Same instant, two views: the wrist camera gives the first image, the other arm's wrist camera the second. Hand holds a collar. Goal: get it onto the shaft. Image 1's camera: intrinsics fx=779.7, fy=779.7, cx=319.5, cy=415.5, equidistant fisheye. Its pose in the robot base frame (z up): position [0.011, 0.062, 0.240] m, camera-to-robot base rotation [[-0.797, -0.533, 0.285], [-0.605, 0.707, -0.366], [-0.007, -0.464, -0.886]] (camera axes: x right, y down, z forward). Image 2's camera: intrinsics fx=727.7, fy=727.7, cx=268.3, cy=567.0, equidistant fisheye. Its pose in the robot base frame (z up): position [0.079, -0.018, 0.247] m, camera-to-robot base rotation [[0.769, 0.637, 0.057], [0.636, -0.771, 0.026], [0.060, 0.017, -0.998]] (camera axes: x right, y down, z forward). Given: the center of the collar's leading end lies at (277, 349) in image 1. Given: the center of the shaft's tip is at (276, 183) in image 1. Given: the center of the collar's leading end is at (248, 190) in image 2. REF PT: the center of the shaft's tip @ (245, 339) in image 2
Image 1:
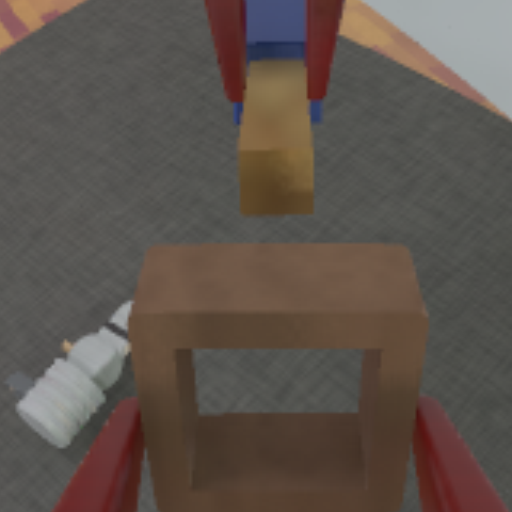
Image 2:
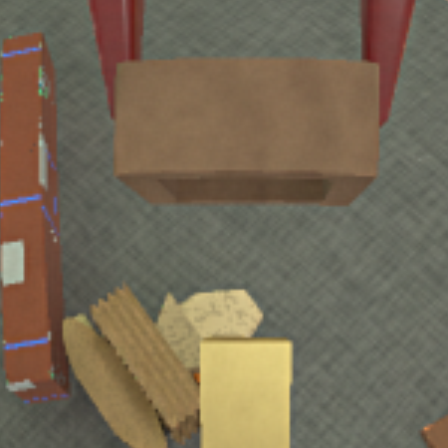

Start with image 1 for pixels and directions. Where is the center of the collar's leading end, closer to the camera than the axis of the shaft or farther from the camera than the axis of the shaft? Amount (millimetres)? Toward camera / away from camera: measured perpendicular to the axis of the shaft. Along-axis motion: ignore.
farther, 14 mm
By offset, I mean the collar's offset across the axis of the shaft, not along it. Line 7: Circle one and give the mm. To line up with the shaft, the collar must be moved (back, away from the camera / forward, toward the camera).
Forward, toward the camera, 14 mm
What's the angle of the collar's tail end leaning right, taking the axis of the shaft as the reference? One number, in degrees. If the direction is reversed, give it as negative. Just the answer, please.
0
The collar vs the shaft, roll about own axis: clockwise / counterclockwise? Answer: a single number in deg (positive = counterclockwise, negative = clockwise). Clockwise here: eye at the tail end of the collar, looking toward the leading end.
-1
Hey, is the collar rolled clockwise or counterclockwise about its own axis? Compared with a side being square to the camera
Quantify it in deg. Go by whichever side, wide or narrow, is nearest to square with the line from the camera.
0 deg
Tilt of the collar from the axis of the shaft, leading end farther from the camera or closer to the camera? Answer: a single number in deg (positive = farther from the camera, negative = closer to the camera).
0
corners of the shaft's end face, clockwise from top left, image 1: (237, 150), (312, 148), (312, 214), (241, 216)
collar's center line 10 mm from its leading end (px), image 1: (278, 398)
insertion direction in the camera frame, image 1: [-0.04, -0.67, 0.74]
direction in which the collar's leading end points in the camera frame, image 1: [-0.04, -0.67, 0.74]
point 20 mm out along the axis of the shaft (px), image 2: (247, 178)
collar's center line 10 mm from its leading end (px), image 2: (249, 123)
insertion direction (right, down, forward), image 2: [-0.01, 0.93, 0.37]
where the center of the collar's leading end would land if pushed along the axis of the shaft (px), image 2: (246, 333)
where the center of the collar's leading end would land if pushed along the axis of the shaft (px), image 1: (277, 268)
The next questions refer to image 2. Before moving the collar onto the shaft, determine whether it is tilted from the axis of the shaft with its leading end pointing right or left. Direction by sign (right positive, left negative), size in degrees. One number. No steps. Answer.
0
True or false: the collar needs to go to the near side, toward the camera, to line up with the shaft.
True
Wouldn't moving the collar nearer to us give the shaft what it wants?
Yes
